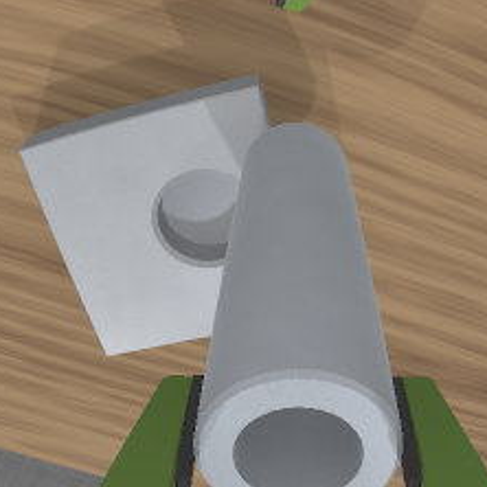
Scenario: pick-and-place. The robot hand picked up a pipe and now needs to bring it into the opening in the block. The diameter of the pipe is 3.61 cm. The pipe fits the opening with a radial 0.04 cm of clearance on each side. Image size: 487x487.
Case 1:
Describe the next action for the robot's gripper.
Swing the pipe's back end 2° right, pivoting on its tip. Shift the pipe 30.8 mm left and 23.4 mm farther from the camera. Then guide it straight in.
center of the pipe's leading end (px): [295, 172]
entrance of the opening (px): [206, 220]
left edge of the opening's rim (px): [156, 218]
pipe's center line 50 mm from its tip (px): [296, 235]
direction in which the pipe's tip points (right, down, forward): [0.01, -0.58, 0.81]
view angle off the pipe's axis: 20°
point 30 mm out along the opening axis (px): [199, 260]
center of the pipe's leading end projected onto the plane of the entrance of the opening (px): [294, 165]
